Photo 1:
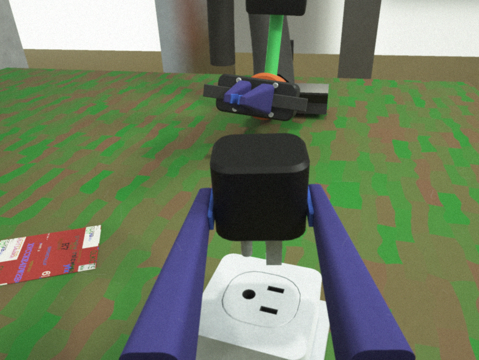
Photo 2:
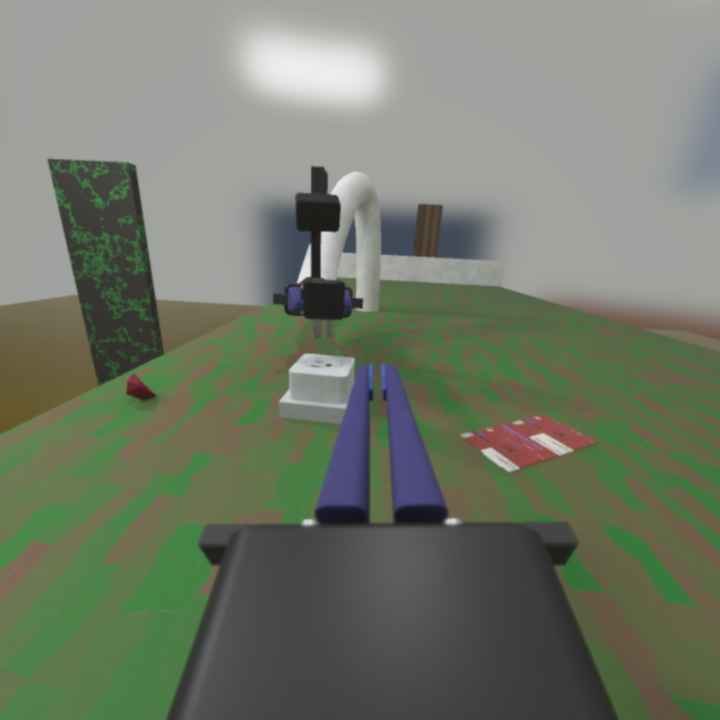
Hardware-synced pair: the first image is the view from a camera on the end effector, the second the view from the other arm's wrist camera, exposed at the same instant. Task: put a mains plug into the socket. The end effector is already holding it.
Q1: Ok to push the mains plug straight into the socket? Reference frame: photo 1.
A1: Not yet. Tilt the mains plug's back end 2 degrees farther from the camera, pivoting on its tip. Twist it 17 degrees clockwise, as seen from its back end. Then push it straight in.
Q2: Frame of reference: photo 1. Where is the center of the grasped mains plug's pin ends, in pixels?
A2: (260, 253)
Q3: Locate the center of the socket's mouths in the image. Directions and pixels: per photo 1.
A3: (261, 297)
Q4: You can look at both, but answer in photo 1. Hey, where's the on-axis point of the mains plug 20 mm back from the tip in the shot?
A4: (260, 215)
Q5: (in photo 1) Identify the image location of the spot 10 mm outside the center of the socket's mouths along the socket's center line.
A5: (261, 280)
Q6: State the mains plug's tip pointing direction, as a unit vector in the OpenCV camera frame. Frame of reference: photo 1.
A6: [0.04, 0.85, 0.52]
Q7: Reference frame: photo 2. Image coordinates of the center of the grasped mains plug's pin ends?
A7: (322, 337)
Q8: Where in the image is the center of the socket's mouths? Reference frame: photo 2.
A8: (322, 364)
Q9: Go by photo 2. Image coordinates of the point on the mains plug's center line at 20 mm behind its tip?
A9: (323, 314)
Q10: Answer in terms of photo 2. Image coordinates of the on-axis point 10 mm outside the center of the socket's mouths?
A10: (322, 354)
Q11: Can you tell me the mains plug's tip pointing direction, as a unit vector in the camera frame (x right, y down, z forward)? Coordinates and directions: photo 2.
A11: [-0.05, 0.96, 0.28]
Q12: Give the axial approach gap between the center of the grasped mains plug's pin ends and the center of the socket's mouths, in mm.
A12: 25
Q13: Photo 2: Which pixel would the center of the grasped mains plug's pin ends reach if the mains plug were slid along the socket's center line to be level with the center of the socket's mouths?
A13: (322, 364)
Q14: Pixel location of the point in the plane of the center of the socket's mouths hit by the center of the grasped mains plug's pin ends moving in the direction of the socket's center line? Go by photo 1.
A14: (261, 297)
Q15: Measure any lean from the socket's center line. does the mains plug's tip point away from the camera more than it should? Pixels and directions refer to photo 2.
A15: no
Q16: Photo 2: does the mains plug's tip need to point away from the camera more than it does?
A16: yes
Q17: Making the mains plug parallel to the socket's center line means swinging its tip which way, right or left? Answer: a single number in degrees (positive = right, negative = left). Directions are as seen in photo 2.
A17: 0
